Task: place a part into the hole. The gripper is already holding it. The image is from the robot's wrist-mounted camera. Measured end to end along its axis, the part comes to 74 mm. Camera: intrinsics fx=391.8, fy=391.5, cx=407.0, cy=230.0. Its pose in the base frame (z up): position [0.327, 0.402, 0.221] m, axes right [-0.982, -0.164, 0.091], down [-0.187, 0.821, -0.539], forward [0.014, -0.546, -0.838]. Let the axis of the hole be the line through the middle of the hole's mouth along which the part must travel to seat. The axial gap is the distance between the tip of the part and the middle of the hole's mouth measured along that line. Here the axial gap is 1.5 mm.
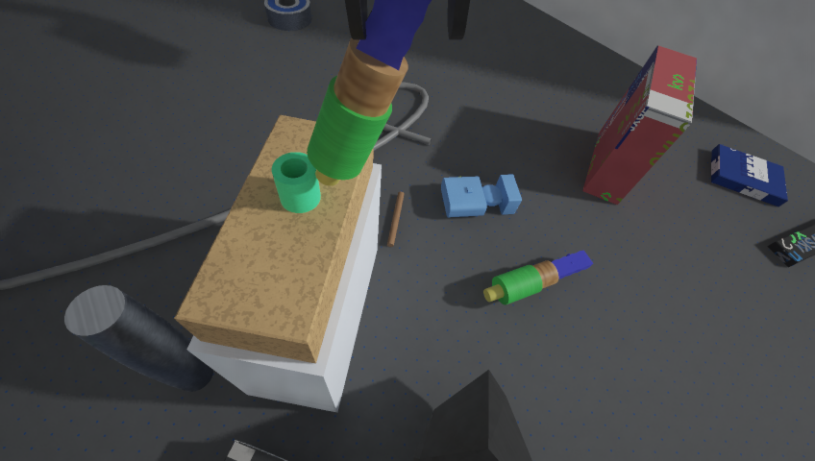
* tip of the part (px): (327, 176)
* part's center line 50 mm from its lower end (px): (387, 36)
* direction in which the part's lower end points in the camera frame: [-0.42, 0.55, 0.72]
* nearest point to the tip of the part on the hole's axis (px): (293, 164)
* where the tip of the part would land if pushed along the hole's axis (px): (327, 179)
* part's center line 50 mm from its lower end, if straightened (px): (308, 25)
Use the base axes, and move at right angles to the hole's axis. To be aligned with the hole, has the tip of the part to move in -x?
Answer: no
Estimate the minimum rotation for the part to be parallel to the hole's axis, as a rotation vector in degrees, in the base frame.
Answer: [-7, 19, 0]
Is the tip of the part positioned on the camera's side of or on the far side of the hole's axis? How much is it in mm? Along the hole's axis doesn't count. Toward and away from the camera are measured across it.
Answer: camera's side, 6.9 mm
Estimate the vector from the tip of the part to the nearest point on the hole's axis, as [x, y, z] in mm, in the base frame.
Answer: [11.9, -2.2, 0.0]
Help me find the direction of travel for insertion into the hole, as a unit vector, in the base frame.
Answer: [0.00, 0.00, -1.00]
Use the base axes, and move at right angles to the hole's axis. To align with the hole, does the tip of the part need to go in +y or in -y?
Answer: -y
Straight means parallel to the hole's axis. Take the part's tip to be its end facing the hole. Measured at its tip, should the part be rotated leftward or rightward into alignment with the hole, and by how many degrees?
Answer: Rightward, 20°
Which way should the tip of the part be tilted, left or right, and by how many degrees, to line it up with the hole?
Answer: Right, 20 degrees
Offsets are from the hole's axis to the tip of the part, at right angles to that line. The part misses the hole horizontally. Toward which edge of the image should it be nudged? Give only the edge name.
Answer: left
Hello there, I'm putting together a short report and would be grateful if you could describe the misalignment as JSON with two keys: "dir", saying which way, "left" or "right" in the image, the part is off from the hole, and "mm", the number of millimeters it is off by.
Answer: {"dir": "right", "mm": 10.0}
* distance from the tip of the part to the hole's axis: 12.1 mm
